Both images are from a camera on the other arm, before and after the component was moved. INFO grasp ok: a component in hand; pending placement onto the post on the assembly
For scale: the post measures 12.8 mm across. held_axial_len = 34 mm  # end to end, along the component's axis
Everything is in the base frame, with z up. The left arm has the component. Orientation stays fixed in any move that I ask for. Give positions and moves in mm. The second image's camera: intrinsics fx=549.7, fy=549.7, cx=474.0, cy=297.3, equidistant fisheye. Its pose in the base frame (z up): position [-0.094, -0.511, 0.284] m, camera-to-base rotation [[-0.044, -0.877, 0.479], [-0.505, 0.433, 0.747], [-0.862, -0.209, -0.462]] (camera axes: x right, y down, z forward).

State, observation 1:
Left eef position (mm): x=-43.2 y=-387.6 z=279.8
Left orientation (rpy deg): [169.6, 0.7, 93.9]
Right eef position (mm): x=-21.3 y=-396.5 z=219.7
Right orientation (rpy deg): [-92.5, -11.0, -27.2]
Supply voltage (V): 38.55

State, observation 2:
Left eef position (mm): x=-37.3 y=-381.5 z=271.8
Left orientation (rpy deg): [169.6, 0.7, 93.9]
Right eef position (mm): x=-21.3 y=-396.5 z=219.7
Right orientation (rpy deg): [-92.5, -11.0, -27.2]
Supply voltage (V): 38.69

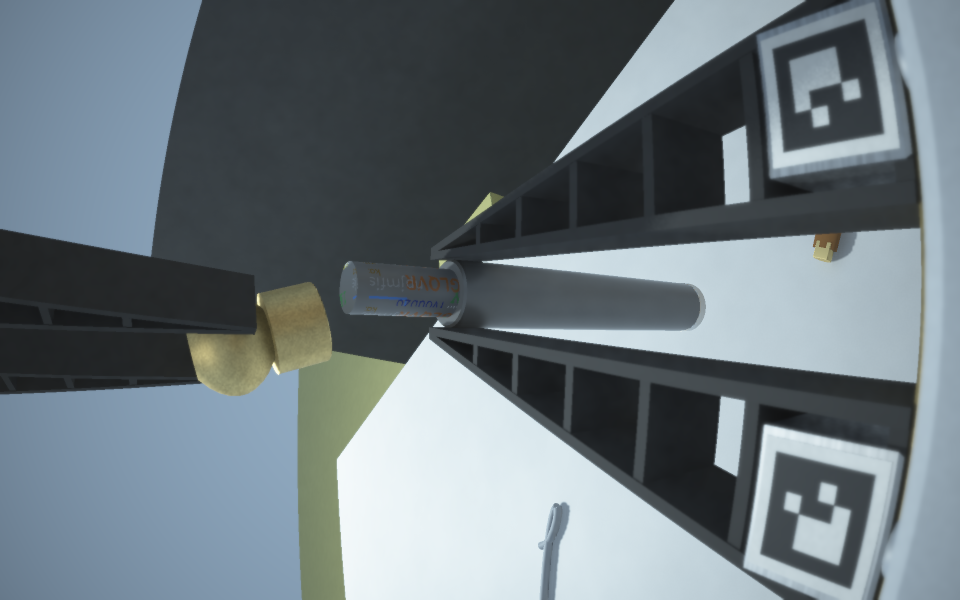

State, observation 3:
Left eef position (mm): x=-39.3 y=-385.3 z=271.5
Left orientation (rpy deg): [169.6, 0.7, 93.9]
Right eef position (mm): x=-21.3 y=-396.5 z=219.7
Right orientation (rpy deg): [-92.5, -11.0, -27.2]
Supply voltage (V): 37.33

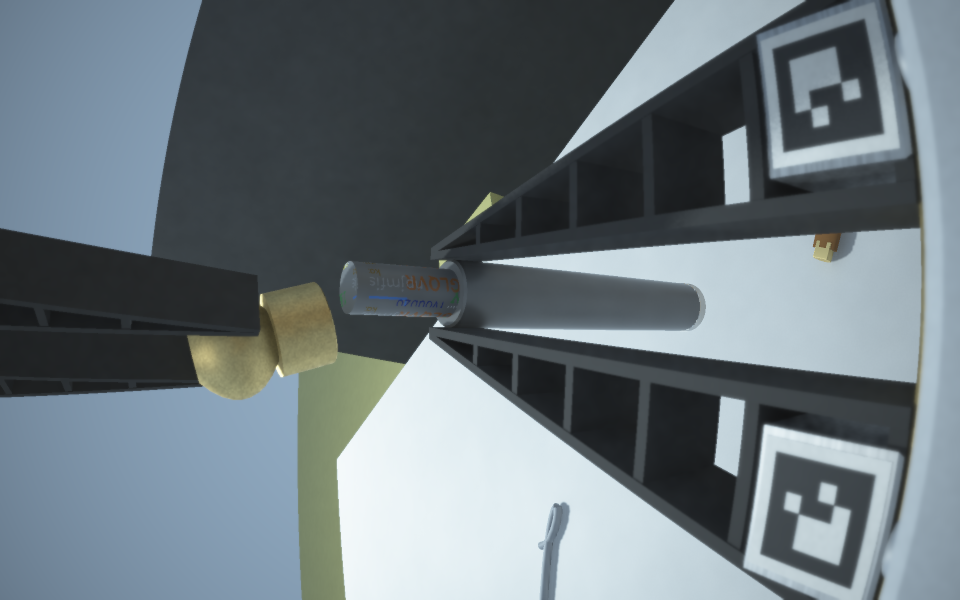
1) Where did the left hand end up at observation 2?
x=-37.3 y=-381.5 z=271.8

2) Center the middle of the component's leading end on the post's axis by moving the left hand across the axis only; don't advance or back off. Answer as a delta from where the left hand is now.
x=4.8 y=-10.1 z=0.9
